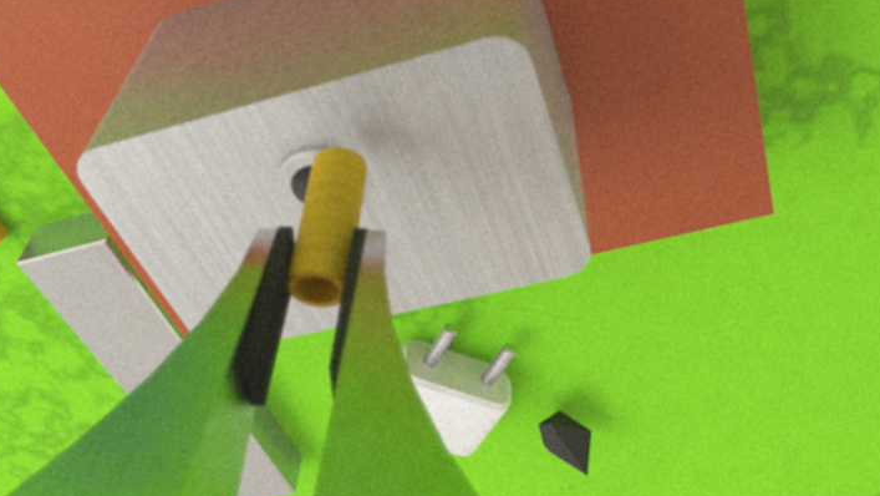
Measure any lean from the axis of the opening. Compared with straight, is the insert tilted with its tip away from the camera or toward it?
It's tilted with its tip toward the camera.
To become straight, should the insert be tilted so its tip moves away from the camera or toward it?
It should be tilted so its tip moves away from the camera.
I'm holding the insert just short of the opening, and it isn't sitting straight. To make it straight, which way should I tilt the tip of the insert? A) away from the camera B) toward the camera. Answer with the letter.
A
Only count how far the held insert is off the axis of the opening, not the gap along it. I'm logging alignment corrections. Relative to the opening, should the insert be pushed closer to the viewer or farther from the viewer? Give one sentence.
It should be pushed farther from the viewer.
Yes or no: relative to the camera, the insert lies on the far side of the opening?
No
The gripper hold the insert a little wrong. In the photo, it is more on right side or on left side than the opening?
Right side
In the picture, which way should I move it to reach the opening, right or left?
left
